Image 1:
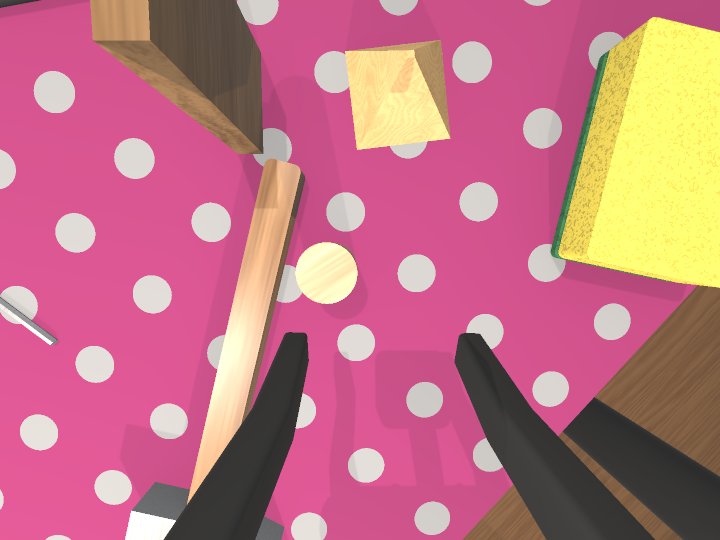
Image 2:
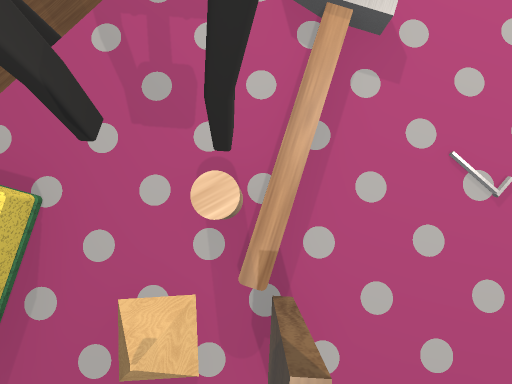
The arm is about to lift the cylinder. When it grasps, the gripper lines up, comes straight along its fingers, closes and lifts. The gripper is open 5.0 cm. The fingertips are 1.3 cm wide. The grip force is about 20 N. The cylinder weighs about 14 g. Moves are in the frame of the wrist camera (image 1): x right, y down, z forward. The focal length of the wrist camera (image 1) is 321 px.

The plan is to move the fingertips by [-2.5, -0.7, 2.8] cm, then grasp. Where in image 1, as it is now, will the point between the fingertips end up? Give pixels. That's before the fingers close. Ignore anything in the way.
[318, 317]

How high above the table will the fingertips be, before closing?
4.7 cm

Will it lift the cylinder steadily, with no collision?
No.

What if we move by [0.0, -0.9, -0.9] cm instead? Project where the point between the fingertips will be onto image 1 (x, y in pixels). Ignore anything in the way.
[384, 327]

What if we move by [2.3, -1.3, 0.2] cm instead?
[449, 309]

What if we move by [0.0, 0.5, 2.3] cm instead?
[378, 348]

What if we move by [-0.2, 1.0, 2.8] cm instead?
[373, 357]

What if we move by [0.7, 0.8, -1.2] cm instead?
[408, 384]

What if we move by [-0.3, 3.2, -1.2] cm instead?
[375, 465]

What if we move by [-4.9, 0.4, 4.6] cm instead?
[273, 333]
